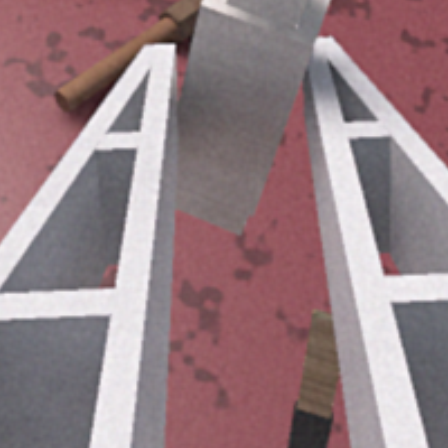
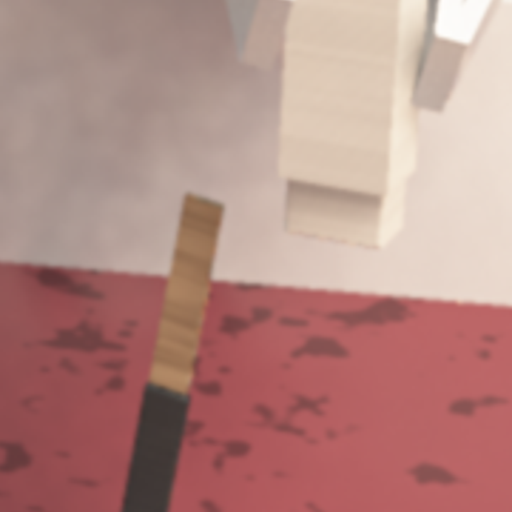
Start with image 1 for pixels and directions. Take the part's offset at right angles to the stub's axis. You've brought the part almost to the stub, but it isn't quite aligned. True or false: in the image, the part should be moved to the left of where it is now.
False
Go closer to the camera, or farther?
Closer.
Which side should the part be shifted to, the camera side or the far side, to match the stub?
The camera side, 13.4 mm.
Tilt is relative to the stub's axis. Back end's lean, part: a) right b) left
a
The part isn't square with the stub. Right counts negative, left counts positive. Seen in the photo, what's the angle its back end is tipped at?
-8°
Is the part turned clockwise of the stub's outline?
Yes.
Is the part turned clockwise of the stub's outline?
Yes.
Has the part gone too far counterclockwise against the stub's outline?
No
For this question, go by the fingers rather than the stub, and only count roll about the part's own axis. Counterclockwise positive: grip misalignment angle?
-20°
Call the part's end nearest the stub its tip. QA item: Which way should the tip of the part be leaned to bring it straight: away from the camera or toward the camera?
The tip should be leaned 2° toward the camera.
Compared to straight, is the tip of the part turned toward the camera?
No
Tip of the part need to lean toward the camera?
Yes
